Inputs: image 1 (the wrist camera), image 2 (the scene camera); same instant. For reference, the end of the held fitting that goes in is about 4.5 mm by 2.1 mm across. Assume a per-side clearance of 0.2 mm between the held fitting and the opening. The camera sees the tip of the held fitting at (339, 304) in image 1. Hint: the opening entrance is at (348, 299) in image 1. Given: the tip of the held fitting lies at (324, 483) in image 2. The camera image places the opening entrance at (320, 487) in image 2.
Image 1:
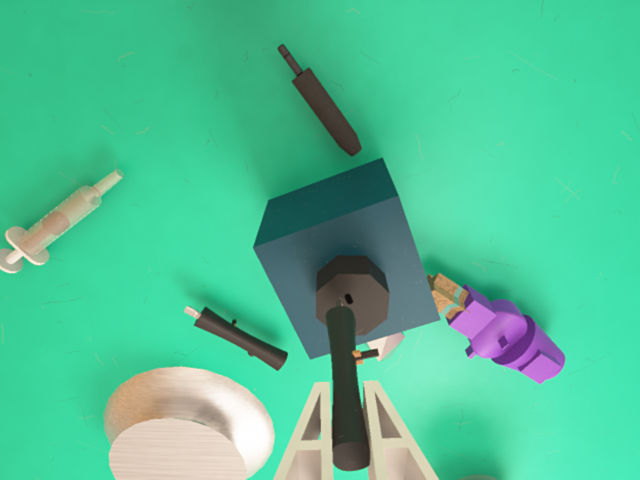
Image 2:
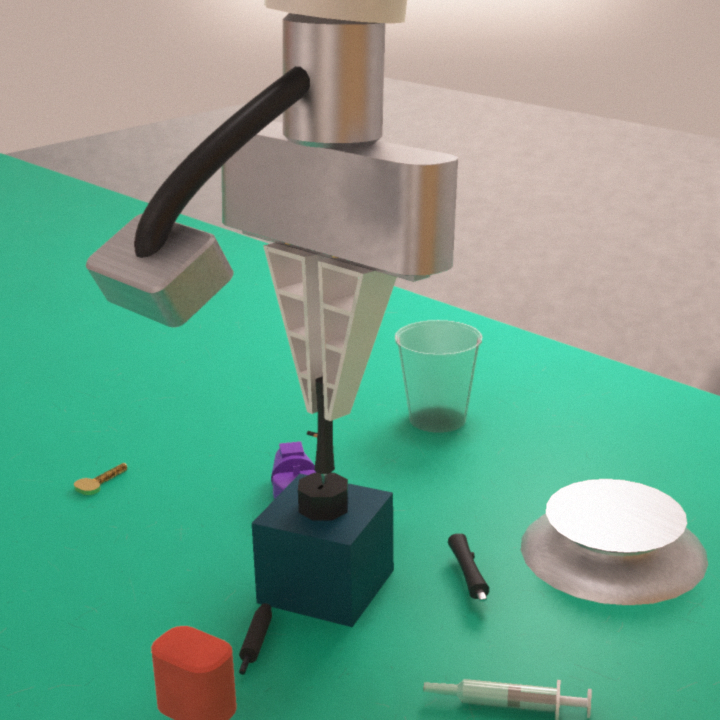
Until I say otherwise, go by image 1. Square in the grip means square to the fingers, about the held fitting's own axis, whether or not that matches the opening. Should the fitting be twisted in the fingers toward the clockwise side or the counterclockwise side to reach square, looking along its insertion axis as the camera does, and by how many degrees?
the clockwise side, 14 degrees

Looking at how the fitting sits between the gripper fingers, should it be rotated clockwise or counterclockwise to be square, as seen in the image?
Clockwise

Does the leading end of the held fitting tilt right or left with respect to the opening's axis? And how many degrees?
Left, 1°

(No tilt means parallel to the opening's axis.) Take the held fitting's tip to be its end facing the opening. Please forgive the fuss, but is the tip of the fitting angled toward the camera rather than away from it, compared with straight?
Yes

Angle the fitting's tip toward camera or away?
away

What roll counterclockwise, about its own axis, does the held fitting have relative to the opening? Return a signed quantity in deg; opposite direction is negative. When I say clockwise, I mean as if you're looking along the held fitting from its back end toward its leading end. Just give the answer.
-6

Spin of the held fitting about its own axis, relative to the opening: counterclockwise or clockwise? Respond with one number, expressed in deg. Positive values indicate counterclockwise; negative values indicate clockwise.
-6

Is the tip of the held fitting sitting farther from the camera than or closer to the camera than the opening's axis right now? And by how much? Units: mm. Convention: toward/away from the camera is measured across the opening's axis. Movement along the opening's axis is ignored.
Closer, 1 mm
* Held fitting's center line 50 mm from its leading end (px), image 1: (348, 420)
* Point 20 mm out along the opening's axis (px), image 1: (351, 332)
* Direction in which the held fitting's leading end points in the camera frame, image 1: [-0.01, -0.50, 0.86]
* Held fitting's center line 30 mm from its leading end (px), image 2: (325, 432)
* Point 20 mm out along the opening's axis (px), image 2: (319, 455)
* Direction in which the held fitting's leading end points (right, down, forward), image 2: [-0.02, 0.94, 0.34]
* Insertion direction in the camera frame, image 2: [0.02, 0.91, 0.40]
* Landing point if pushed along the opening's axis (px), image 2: (324, 489)
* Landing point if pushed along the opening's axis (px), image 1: (339, 298)

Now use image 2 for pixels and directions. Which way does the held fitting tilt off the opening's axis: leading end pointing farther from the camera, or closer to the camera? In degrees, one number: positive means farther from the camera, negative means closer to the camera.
-4

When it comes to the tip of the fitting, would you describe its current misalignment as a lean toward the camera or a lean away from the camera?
Toward
